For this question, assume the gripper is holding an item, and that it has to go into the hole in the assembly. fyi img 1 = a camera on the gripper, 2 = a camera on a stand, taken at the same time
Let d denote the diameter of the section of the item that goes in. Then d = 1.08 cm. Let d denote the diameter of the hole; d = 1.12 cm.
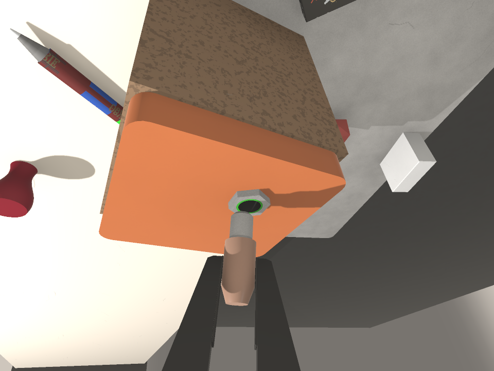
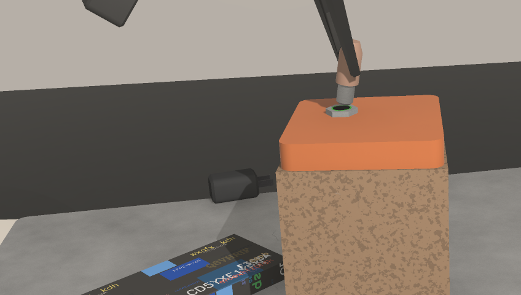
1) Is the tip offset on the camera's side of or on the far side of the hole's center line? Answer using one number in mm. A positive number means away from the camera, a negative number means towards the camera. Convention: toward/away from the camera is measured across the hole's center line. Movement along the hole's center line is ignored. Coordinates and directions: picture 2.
-3
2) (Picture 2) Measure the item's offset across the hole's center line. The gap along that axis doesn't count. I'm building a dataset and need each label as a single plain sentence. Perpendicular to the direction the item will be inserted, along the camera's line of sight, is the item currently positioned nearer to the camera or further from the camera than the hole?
It is positioned nearer to the camera.
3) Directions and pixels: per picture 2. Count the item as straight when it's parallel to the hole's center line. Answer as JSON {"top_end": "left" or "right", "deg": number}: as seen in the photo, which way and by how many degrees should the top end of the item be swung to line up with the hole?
{"top_end": "left", "deg": 9.9}
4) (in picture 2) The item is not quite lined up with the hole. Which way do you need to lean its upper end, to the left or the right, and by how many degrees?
To the left, 9.9°
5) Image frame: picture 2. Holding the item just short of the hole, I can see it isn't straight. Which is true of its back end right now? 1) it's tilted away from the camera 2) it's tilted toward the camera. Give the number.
2
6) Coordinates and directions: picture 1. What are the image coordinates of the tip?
(242, 214)
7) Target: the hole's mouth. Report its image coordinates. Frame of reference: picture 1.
(249, 206)
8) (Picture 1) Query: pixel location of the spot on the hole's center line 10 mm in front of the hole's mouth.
(251, 224)
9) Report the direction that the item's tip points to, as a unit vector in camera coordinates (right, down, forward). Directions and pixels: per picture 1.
[0.05, -0.87, 0.48]
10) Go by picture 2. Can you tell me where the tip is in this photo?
(344, 103)
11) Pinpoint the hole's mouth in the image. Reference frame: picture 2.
(341, 107)
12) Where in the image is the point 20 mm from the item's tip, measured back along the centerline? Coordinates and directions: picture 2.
(348, 73)
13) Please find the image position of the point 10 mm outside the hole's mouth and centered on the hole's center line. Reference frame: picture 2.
(340, 92)
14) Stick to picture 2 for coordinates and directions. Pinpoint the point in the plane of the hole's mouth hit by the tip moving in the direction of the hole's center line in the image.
(344, 109)
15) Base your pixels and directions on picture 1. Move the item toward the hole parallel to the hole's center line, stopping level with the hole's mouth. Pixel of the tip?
(241, 207)
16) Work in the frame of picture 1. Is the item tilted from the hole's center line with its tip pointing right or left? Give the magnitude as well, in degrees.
right, 7.9 degrees
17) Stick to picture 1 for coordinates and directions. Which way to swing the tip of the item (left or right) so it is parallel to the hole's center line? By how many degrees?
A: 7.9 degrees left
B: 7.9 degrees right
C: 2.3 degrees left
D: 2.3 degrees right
A
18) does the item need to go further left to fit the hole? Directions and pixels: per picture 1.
no
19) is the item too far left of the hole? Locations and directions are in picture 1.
yes
